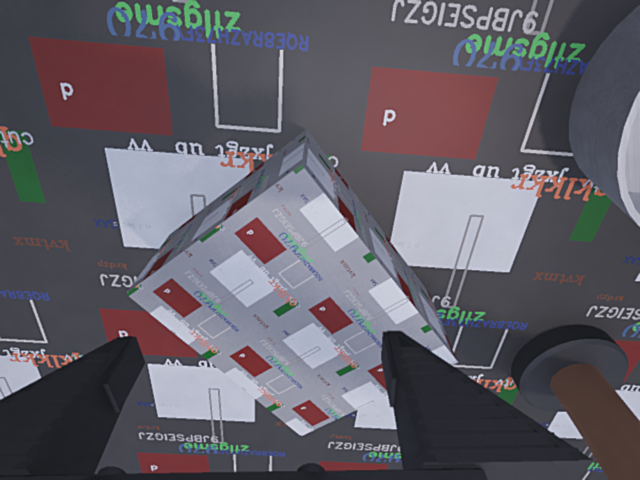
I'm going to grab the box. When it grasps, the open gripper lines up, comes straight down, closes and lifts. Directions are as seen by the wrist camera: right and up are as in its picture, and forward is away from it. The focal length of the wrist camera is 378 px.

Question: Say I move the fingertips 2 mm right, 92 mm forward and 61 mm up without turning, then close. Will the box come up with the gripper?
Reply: No
